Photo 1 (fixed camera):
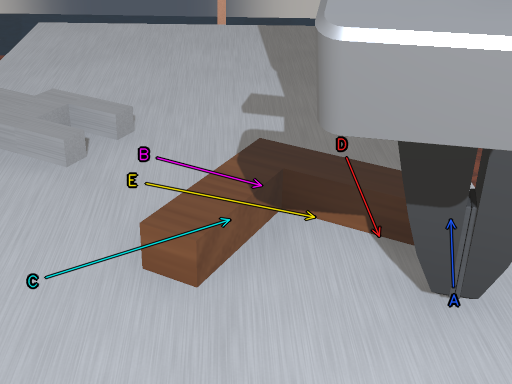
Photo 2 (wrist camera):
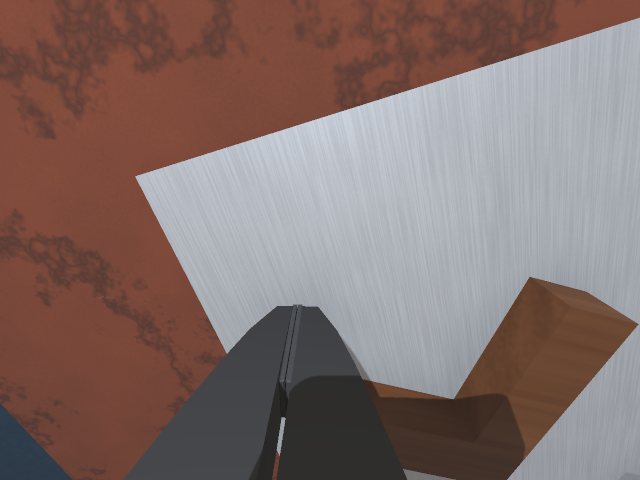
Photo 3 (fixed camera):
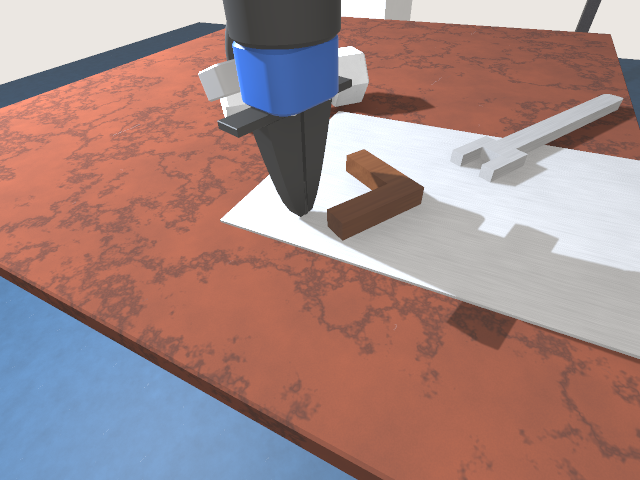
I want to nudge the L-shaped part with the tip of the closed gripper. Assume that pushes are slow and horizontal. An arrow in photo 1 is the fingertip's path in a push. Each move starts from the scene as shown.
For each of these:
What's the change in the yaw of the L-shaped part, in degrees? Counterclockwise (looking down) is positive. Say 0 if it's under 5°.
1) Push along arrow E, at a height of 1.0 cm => 28
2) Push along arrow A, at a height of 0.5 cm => 19
